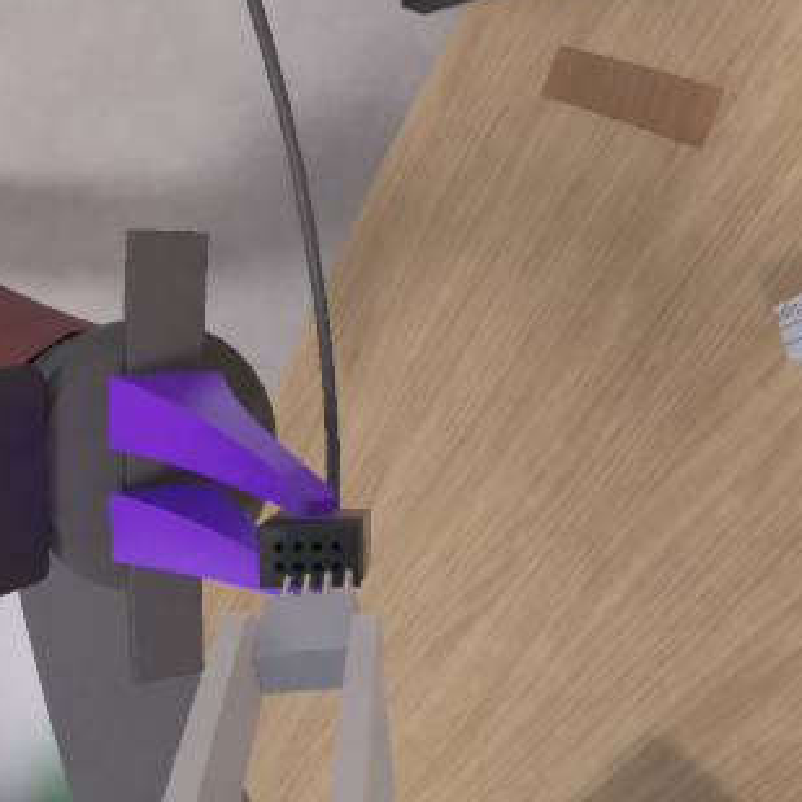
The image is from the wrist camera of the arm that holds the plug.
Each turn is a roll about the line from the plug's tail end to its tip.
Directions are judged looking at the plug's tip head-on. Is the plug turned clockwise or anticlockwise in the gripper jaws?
Clockwise
